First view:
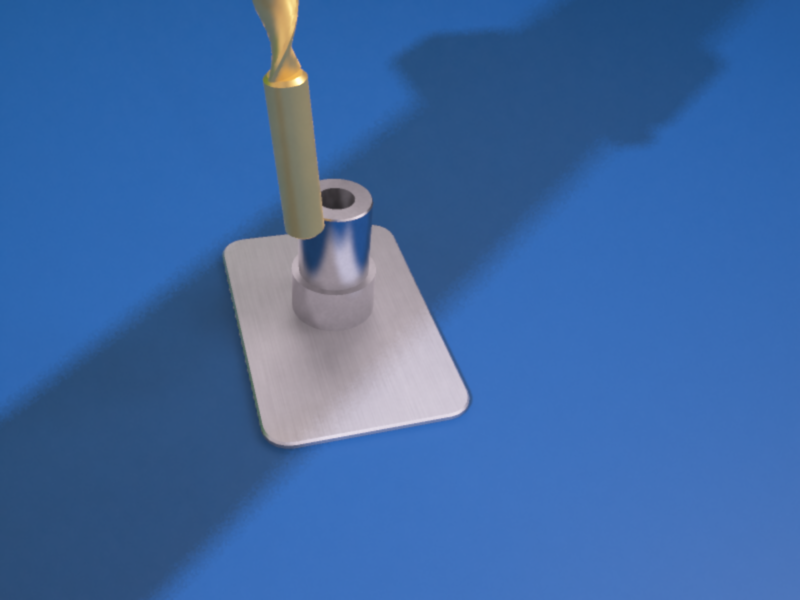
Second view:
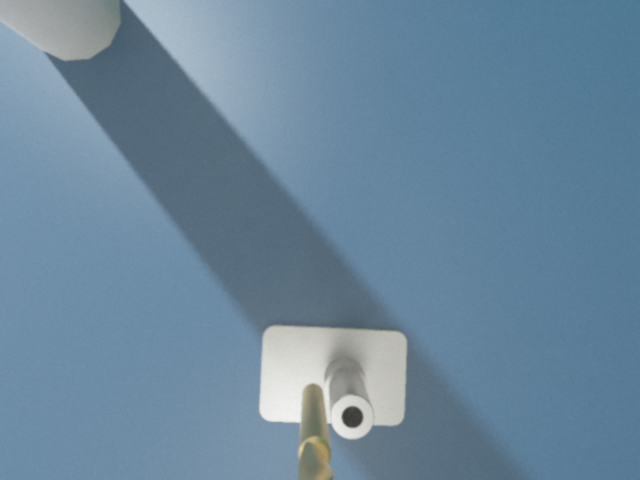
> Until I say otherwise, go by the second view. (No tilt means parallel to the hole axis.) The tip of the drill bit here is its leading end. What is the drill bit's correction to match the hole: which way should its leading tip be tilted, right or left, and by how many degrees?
Right, 3 degrees
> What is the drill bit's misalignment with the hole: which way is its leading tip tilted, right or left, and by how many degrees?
Left, 3 degrees
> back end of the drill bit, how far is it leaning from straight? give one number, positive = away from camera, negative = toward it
-6°
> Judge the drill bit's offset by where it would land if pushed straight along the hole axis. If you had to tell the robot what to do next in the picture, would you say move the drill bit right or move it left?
I'd say move it right.
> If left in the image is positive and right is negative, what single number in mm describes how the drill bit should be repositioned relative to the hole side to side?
-16.6 mm
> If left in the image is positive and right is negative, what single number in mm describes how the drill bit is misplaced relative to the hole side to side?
+16.6 mm
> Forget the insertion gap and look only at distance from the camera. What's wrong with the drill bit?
Too close to the camera.
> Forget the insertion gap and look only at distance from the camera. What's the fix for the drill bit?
Move it away from the camera.
